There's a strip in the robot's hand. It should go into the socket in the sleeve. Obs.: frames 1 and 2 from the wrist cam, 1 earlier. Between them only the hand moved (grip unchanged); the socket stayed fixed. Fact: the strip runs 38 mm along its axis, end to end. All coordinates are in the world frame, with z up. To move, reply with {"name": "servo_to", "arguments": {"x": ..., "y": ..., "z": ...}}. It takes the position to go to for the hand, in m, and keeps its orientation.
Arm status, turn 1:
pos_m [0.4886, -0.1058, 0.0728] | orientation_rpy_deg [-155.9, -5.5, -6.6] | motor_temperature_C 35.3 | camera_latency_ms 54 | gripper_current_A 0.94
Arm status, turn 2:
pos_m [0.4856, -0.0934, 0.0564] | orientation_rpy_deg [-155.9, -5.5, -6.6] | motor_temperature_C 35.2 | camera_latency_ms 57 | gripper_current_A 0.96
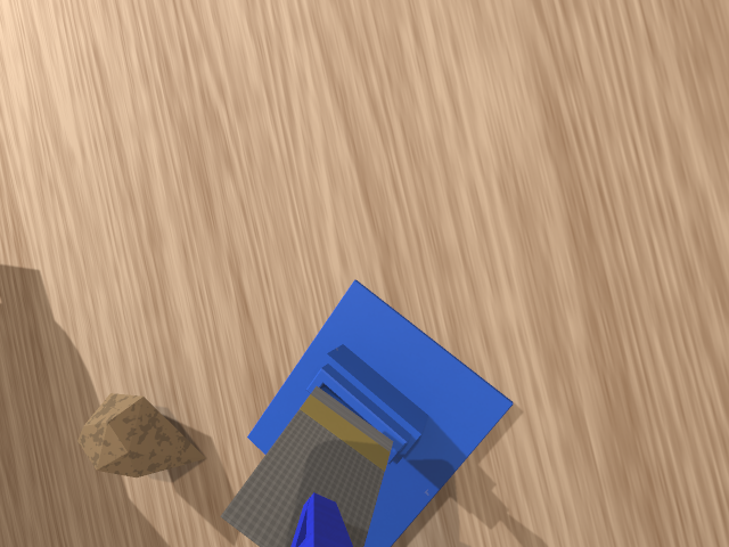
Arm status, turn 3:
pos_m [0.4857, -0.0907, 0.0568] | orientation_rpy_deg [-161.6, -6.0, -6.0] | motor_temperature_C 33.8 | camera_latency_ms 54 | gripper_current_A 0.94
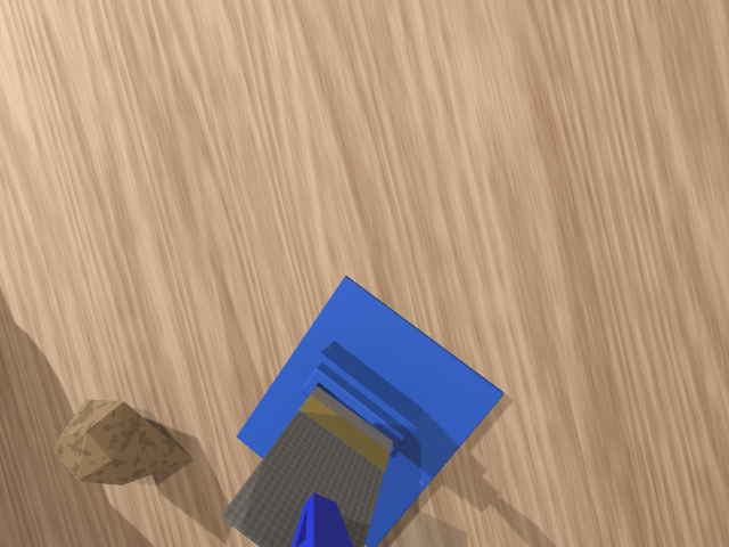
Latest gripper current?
0.94 A
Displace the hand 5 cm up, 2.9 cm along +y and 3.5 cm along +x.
{"name": "servo_to", "arguments": {"x": 0.5207, "y": -0.0617, "z": 0.1068}}
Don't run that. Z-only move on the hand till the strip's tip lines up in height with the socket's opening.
{"name": "servo_to", "arguments": {"x": 0.4857, "y": -0.0907, "z": 0.0478}}
